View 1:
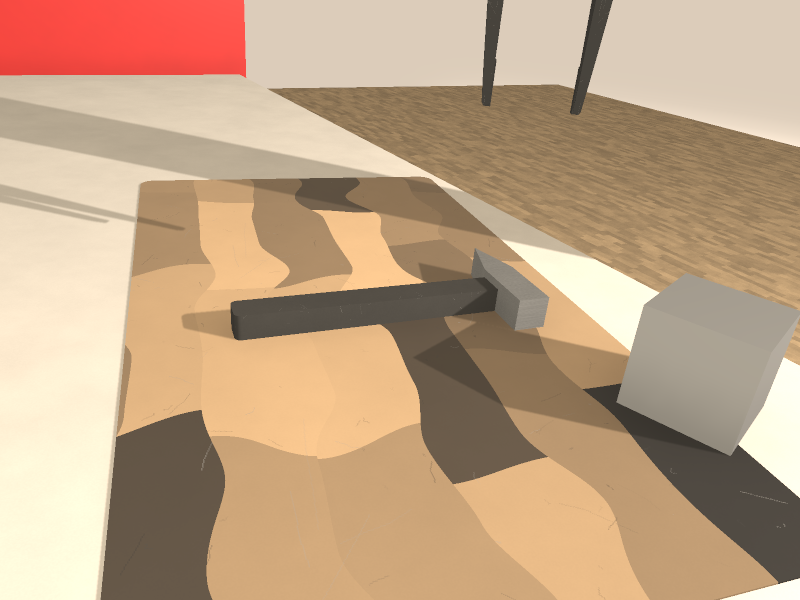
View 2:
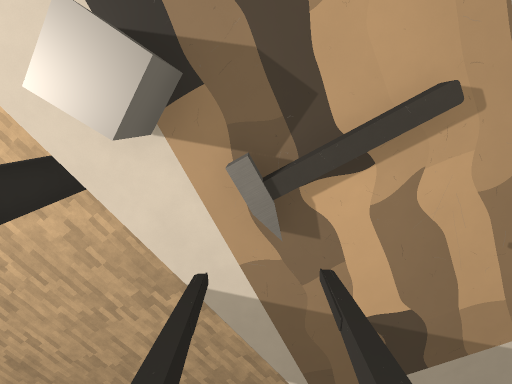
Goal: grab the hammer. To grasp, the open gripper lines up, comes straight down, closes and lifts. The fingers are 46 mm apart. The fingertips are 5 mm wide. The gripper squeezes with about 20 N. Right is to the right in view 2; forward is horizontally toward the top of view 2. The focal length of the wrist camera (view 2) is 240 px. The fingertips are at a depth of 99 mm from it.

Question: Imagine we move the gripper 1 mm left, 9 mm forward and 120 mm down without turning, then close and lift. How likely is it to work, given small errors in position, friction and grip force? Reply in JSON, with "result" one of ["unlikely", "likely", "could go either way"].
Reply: {"result": "unlikely"}

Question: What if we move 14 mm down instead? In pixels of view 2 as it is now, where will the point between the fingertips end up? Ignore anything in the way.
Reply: (262, 257)

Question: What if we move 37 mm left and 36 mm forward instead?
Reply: (164, 193)

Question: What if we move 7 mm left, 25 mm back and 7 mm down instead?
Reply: (248, 313)

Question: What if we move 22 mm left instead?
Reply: (209, 275)

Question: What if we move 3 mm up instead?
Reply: (263, 279)

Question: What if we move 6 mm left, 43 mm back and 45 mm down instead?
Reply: (252, 289)

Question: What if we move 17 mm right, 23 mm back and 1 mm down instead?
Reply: (301, 318)
